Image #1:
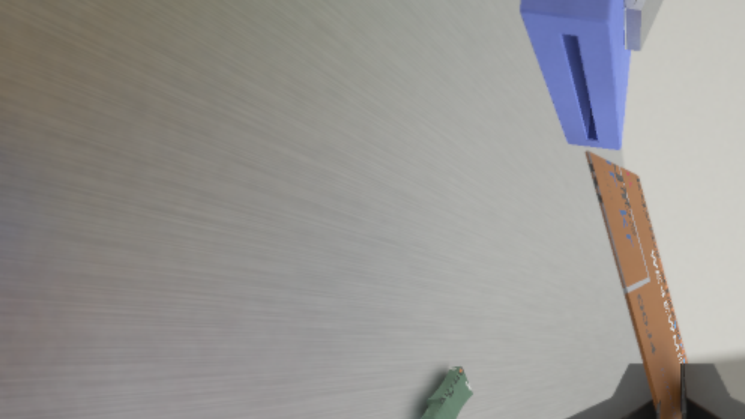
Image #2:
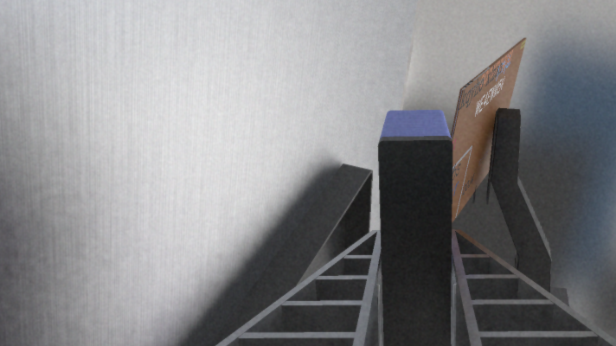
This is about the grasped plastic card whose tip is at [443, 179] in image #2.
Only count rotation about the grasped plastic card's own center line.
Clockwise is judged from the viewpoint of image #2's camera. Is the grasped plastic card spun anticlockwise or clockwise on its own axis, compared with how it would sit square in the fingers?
clockwise
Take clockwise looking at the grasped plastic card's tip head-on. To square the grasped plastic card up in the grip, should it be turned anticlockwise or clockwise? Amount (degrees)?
anticlockwise, 8 degrees
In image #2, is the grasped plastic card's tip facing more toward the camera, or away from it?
toward
